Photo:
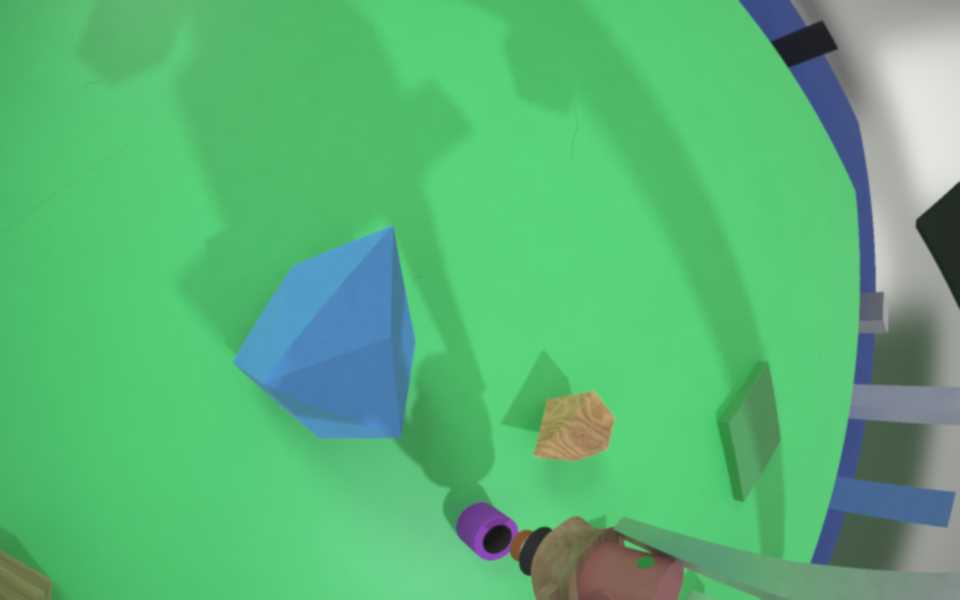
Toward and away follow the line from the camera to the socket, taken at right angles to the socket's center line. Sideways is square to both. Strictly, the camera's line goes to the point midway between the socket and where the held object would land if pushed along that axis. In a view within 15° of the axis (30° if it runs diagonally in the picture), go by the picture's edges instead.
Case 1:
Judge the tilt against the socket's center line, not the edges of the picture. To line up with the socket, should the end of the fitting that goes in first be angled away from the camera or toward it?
away
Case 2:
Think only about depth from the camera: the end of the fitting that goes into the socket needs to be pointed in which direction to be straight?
Away from the camera
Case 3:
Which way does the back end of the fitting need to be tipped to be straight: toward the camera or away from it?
The back end needs to be tipped toward the camera.
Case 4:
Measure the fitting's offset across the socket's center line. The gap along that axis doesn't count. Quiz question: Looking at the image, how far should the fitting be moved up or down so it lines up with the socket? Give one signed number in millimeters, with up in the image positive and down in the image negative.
-3.5 mm
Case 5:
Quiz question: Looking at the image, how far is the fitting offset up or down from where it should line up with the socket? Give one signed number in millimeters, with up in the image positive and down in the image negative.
+3.5 mm
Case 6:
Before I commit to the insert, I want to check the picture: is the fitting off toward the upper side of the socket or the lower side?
It's off toward the upper side in the picture.
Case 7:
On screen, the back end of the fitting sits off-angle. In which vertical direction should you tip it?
Down
